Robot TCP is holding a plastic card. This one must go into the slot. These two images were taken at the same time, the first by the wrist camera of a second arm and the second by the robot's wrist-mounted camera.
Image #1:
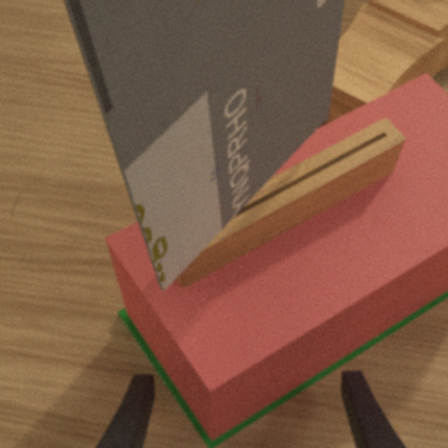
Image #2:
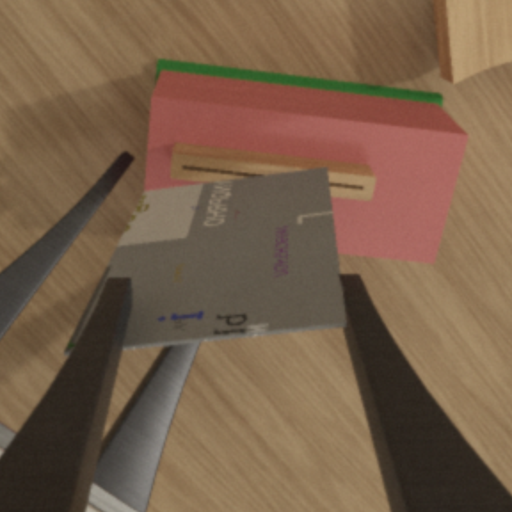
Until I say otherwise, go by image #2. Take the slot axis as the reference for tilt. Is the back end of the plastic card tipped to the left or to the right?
left

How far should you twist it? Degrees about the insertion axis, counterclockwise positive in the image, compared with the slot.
-16.7

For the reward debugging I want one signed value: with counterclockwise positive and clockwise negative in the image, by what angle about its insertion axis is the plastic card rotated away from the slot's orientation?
16.7°

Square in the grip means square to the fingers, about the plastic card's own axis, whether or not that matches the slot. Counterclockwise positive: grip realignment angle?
-8.7°

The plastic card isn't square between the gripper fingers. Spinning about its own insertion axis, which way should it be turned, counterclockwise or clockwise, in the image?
clockwise

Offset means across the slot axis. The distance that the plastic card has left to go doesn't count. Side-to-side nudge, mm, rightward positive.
11.4 mm

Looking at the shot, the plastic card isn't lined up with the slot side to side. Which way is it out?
Left

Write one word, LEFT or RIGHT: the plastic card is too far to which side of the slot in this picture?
LEFT

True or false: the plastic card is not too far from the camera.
True

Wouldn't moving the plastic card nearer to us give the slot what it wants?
No

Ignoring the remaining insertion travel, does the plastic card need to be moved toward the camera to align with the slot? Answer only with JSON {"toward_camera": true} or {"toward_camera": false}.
{"toward_camera": false}
